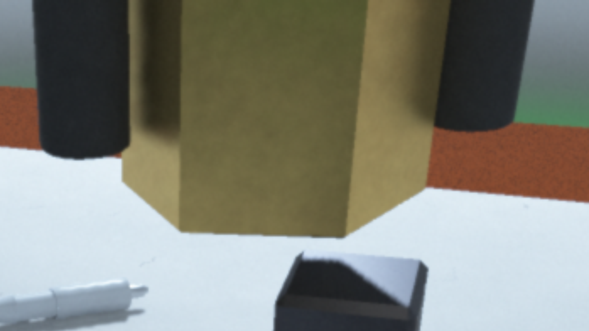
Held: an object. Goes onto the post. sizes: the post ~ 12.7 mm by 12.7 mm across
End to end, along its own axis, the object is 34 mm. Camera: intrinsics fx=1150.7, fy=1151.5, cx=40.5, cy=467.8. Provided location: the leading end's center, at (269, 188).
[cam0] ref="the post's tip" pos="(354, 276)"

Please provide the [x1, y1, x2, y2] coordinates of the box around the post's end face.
[285, 249, 420, 306]
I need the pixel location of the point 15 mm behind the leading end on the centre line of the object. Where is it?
(278, 23)
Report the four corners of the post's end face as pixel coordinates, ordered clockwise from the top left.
(305, 249), (420, 259), (408, 306), (285, 294)
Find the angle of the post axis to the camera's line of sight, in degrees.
67°
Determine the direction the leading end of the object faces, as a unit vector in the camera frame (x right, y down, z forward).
[0.05, 0.84, 0.54]
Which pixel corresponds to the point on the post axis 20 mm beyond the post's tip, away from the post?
(377, 56)
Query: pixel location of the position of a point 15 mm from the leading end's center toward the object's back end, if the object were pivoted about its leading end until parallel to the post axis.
(278, 23)
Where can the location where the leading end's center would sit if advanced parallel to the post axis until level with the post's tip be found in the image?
(265, 254)
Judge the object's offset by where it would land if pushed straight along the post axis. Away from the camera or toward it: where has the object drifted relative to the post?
Away from it
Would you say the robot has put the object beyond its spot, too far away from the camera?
Yes
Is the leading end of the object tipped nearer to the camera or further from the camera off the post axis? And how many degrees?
0°
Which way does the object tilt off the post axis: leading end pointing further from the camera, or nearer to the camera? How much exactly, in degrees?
0°
